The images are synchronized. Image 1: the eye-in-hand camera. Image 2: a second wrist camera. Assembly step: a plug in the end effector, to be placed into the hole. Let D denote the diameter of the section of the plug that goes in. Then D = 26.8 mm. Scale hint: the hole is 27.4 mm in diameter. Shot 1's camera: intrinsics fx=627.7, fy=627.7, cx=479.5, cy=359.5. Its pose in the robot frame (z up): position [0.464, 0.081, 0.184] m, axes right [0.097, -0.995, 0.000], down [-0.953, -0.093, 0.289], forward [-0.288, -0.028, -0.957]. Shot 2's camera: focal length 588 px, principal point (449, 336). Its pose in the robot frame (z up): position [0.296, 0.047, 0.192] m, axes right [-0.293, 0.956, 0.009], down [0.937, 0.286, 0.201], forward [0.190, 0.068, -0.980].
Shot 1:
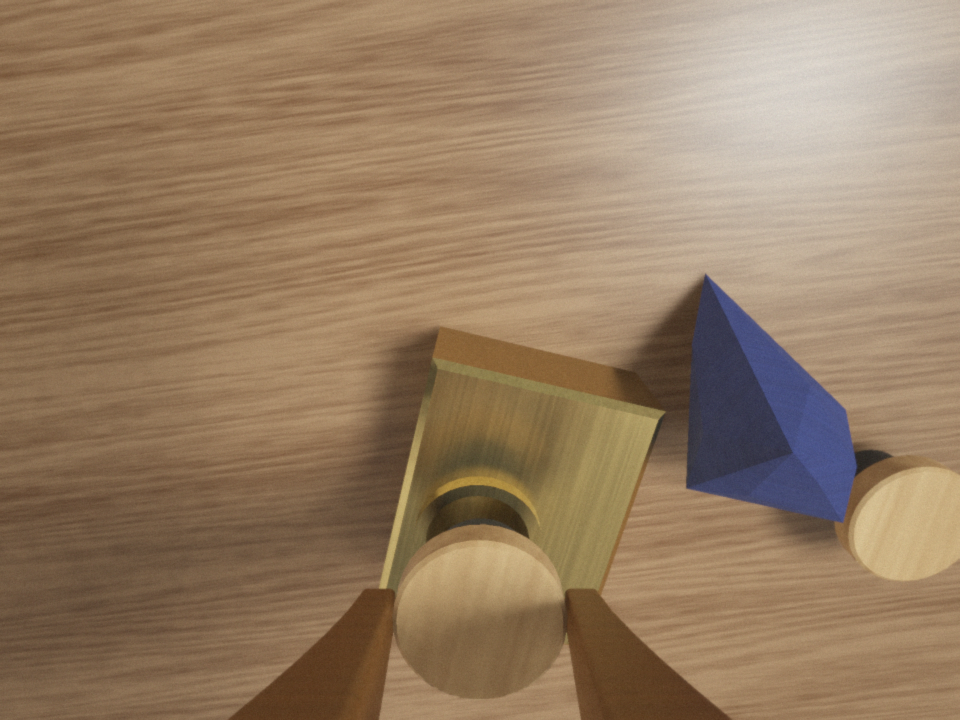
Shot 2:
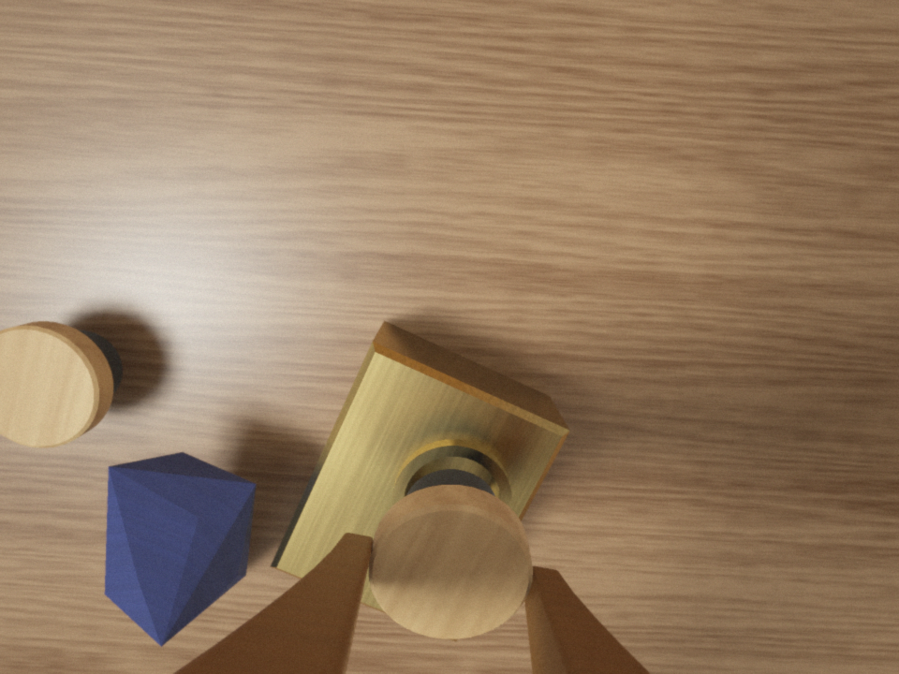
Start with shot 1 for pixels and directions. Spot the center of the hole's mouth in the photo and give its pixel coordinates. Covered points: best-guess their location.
(477, 542)
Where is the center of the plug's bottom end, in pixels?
(480, 565)
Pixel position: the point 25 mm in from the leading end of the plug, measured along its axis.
(479, 623)
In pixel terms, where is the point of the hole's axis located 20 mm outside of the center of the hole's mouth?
(477, 591)
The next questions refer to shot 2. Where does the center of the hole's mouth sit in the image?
(452, 502)
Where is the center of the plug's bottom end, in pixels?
(450, 510)
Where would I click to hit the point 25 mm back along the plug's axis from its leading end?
(450, 576)
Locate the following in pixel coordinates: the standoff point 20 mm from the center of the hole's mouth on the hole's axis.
(453, 540)
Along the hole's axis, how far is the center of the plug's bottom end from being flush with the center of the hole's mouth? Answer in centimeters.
0.78 cm
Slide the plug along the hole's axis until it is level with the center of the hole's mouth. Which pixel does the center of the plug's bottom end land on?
(450, 496)
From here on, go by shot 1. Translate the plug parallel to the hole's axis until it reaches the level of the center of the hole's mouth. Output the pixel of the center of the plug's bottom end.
(480, 547)
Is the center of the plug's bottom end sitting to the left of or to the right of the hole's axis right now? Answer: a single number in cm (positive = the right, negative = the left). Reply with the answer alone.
+0.08
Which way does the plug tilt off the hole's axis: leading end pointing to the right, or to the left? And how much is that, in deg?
right, 1 degree
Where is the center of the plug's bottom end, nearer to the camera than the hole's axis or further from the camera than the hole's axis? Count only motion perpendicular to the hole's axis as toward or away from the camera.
further
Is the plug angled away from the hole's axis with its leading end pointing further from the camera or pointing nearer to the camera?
further
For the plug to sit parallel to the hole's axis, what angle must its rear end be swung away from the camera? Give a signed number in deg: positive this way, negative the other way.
+7
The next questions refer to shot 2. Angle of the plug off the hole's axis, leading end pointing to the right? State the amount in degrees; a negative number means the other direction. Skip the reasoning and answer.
+1
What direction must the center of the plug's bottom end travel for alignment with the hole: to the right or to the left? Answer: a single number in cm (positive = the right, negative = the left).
+0.04
